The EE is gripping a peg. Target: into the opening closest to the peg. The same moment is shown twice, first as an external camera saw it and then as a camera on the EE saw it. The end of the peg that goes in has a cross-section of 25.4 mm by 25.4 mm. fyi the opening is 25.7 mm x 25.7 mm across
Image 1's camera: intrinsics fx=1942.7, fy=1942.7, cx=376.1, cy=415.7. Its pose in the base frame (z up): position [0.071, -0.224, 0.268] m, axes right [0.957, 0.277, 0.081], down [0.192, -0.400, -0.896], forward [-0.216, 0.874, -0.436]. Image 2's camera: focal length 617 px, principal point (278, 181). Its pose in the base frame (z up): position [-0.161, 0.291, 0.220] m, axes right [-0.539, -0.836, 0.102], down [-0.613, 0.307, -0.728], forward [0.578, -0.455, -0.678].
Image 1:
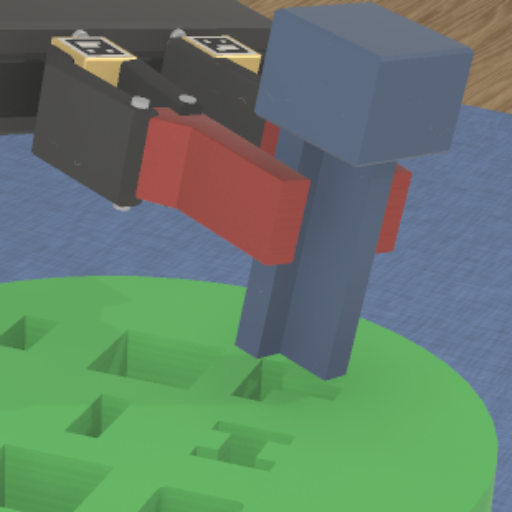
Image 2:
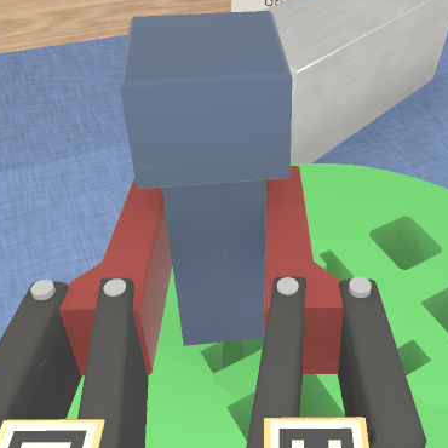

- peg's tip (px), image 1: (301, 357)
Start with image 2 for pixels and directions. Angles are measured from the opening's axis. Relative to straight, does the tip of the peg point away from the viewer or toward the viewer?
toward
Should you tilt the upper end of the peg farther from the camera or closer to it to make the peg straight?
closer
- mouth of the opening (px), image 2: (229, 325)
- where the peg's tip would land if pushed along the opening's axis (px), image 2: (222, 323)
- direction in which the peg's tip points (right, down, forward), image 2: [0.00, 0.80, 0.60]
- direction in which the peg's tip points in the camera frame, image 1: [-0.22, 0.87, 0.44]
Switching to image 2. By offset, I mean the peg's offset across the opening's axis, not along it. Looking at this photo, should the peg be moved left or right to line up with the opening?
It should be moved right.
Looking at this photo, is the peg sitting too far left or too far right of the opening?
It's sitting too far left.
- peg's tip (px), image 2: (223, 309)
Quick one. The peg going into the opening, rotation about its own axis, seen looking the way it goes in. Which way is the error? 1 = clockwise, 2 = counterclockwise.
1
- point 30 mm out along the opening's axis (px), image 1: (299, 281)
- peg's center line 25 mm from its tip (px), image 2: (219, 252)
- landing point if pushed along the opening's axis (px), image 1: (299, 384)
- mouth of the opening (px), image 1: (292, 385)
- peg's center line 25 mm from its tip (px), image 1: (320, 272)
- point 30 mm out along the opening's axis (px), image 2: (234, 266)
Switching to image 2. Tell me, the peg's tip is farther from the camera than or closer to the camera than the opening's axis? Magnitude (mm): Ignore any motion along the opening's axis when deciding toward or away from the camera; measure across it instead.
0.3 mm farther
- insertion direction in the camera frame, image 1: [-0.08, 0.90, 0.44]
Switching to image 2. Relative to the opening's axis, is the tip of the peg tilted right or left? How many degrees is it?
6° right
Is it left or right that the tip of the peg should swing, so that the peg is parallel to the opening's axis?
left
